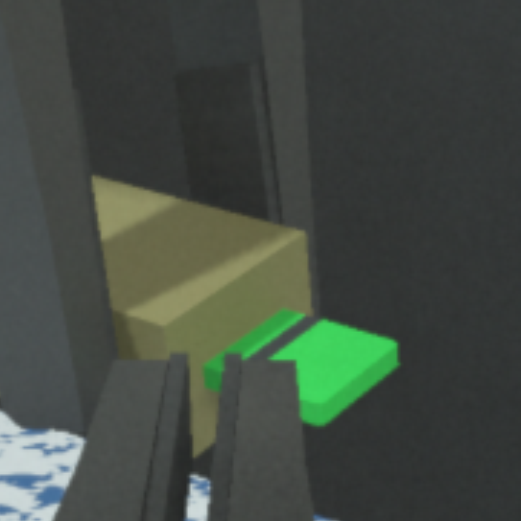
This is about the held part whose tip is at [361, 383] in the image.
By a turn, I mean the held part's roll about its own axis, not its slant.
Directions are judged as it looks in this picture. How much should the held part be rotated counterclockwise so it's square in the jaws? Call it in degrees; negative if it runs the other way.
-14
